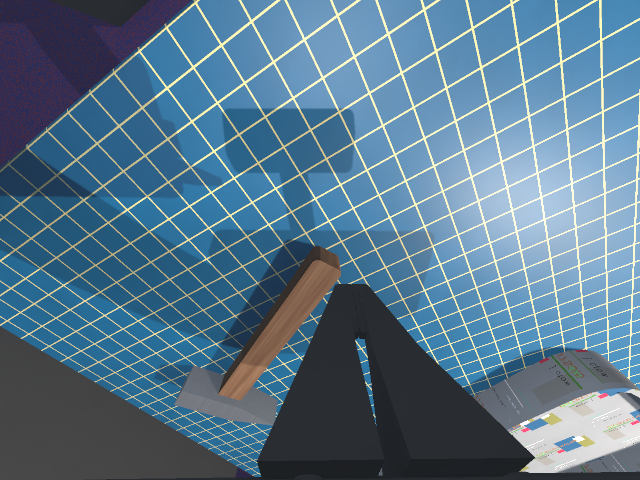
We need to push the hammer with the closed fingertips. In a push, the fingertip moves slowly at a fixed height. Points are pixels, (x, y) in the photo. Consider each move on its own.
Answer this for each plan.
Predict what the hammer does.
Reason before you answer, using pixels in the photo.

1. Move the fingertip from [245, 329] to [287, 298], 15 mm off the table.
Center of mass: [227, 390]
Looking along the push, its line passes 45 mm left of the center of mass.
The fingertip meets that side 74° from head-on, so it slides along it, and the force ends up near the center of mass.
Answer: It slides along with almost no turn.

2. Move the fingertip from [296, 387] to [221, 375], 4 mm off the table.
Center of mass: [227, 390]
Looking along the push, its line passes 9 mm right of the center of mass.
Pushing on the right turns it counterclockwise.
Answer: It slides, and turns counterclockwise by about 25° (seen from above).

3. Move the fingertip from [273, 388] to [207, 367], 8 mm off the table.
Center of mass: [227, 390]
Looking along the push, its line passes 19 mm right of the center of mass.
Pushing on the right turns it counterclockwise.
Answer: It slides, and turns counterclockwise by about 50° (seen from above).

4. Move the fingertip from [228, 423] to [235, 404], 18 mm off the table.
Center of mass: [227, 390]
Looking along the push, its line passes 11 mm right of the center of mass.
Pushing on the right turns it counterclockwise.
Answer: It slides, and turns counterclockwise by about 20° (seen from above).

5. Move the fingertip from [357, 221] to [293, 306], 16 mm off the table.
Center of mass: [227, 390]
Looking along the push, its line passes 1 mm left of the center of mass.
That leaves almost no lever to turn it.
Answer: It slides along with almost no turn.
